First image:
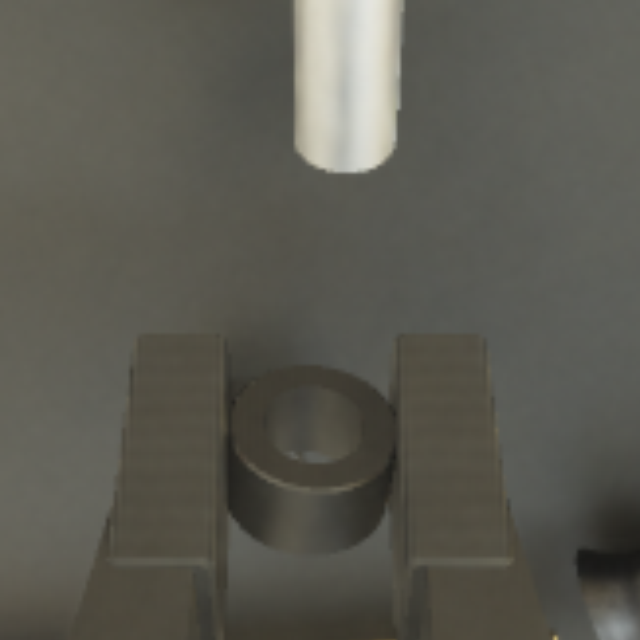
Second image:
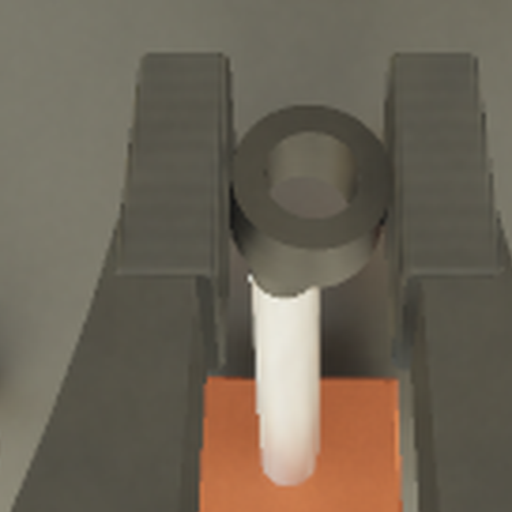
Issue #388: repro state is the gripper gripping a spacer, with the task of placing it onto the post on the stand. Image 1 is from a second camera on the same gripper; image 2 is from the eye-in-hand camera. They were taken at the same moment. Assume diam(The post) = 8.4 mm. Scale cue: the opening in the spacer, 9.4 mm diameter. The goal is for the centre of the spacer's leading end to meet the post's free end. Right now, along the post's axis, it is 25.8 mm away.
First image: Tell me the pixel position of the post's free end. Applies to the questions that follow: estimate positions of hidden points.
(344, 138)
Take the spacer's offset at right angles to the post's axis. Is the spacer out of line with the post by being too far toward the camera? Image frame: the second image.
Yes
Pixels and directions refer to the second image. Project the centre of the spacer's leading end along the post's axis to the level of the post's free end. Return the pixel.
(305, 342)
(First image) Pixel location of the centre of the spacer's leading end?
(314, 423)
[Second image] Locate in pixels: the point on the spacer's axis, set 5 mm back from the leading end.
(309, 193)
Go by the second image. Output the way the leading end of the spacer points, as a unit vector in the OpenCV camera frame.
[-0.08, 0.64, 0.76]
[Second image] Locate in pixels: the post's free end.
(285, 267)
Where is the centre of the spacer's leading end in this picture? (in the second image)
(305, 217)
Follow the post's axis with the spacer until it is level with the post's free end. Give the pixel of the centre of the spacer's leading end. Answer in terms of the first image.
(315, 221)
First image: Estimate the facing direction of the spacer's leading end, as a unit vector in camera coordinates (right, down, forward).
[0.08, -0.79, -0.60]
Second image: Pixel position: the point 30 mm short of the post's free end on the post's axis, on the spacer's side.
(281, 114)
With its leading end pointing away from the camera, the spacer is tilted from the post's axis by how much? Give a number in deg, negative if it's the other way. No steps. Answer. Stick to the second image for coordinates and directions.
6
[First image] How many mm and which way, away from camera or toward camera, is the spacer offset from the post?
9.9 mm toward the camera.
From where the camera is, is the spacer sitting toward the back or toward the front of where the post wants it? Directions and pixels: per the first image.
front
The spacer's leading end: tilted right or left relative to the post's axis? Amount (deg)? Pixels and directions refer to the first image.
right, 4°
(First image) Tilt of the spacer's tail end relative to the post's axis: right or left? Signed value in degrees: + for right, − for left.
-4
